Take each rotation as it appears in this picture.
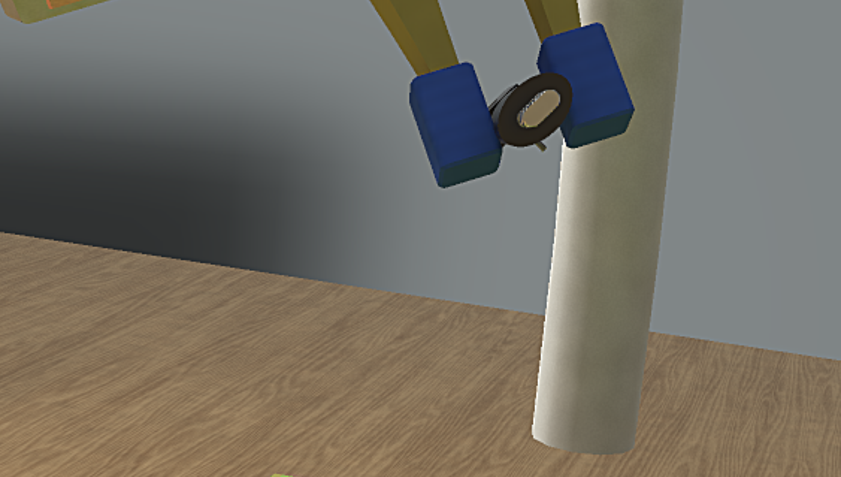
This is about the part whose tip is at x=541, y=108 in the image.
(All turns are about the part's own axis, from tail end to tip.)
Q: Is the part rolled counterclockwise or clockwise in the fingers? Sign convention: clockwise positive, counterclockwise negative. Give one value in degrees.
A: -28
